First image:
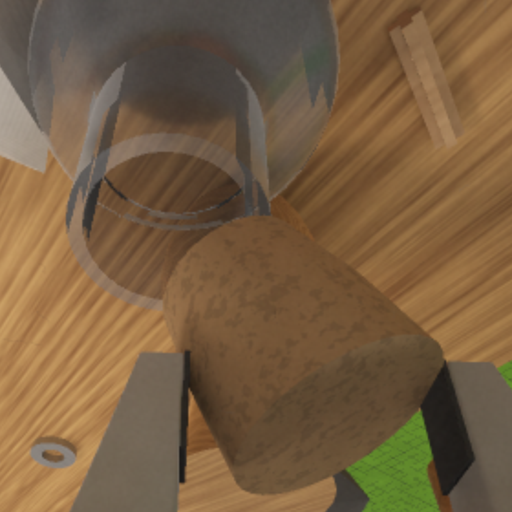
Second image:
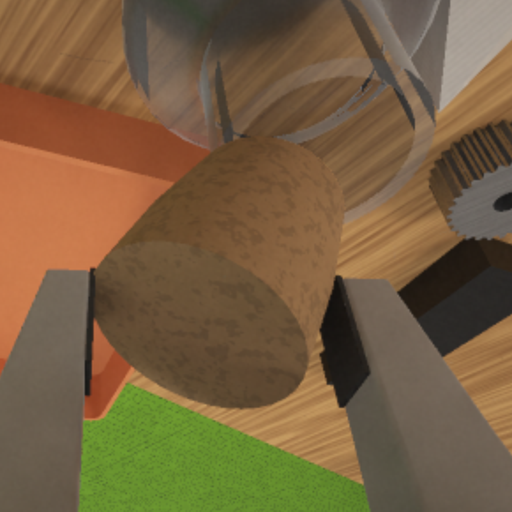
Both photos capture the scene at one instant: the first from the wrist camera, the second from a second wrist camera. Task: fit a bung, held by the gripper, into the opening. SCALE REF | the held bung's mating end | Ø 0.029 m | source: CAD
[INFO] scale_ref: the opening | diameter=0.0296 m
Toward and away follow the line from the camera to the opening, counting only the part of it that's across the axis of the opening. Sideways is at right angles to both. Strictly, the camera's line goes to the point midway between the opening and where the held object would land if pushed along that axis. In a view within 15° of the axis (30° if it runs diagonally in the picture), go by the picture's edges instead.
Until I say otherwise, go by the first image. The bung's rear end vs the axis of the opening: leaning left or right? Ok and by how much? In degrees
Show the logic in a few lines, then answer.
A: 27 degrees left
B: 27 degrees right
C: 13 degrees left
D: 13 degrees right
Leading end at (233, 285)
20 mm back along its center line: (298, 372)
If it were straight, that would be at (234, 381)
The difference has a component of 65.5 px right
At about 7.25 px/mm, that's 65.5 / 7.25 = 9.0 mm
Its rear end leans asin(9.0 / 20) = 27° that way, so its leading end points left
Answer: B
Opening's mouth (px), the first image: (167, 234)
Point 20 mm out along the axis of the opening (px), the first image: (159, 314)
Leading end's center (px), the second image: (262, 206)
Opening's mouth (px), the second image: (317, 158)
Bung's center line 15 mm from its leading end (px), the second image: (228, 264)
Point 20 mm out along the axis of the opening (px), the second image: (343, 239)
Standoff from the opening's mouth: 12.8 mm
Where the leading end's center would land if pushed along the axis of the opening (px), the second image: (252, 157)
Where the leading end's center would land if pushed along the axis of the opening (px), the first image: (232, 235)
